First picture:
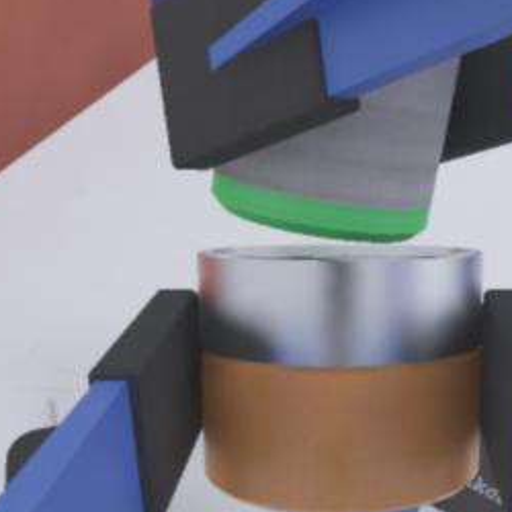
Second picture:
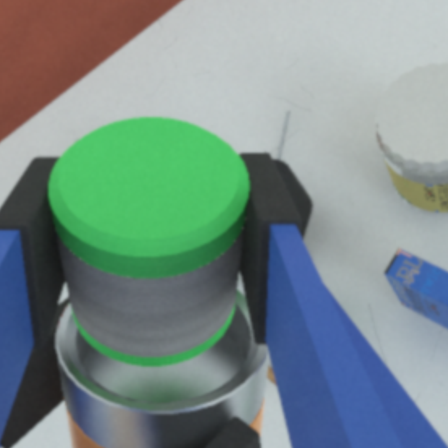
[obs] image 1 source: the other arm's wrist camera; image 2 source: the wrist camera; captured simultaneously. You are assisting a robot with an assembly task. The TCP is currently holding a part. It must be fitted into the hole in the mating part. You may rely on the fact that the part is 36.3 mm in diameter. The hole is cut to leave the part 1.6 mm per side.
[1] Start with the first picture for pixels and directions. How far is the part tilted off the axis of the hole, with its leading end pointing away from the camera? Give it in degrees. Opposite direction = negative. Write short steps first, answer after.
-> If it were straight, the part would be seen about 90° from end-on
It's seen about 80° from end-on
Its rear end leans 90 - 80 = 10° closer to the camera, so its leading end points farther from the camera
=> +10
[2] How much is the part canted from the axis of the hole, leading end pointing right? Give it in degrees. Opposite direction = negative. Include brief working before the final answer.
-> Leading end at (318, 218)
10 mm back along its center line: (328, 159)
If it were straight, that would be at (318, 158)
The difference has a component of 9.8 px right
At about 6.05 px/mm, that's 9.8 / 6.05 = 1.6 mm
Its rear end leans asin(1.6 / 10) = 9° that way, so its leading end points left
=> -9
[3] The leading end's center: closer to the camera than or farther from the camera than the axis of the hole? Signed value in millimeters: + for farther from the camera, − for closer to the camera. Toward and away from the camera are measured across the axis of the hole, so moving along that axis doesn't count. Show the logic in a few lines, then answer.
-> The first picture: leading end at (318, 218), hole at (340, 249)
The second picture: leading end at (153, 299), hole at (163, 326)
Let g be the gap along the axis, d the offset away from the first picture's camera, and s the offset to the right in the first picture
s ≈ -3.7 mm
In the first picture it looks 5.2 mm out along the axis: 1.0 g + 0.05 d = 5.2
In the second picture it looks -2.0 mm across the axis (right is positive): 0.69 d + 0.72 s = -2.0
Solving: g = 5.2 mm, d = 1.0 mm
=> +1.0
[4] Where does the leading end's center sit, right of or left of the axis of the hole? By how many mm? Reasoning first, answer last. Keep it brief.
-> Leading end at (318, 218), hole at (340, 249)
Gap along the axis ≈ 5.1 mm
Pushed straight in, it lands at (319, 249)
Its miss has a component of 21.6 px left
Scale that way ≈ 5.92 px/mm
Offset = 21.6 / 5.92 = 3.6 mm
=> Left, 3.6 mm
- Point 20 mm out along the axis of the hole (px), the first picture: (340, 127)
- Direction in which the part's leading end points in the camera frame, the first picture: [-0.17, 0.93, 0.31]
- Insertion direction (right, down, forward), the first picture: [0.00, 0.99, 0.17]
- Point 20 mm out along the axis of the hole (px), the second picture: (161, 254)
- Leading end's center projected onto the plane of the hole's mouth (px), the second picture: (154, 316)
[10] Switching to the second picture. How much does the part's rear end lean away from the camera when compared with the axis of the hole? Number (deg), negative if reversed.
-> -13
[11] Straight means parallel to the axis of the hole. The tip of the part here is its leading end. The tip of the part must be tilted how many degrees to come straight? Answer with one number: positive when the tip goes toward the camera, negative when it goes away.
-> +13°
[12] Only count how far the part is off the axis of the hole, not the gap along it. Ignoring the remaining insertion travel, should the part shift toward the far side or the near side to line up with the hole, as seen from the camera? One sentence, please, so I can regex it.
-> It should shift toward the near side.
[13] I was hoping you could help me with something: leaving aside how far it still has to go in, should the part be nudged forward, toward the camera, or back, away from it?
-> forward
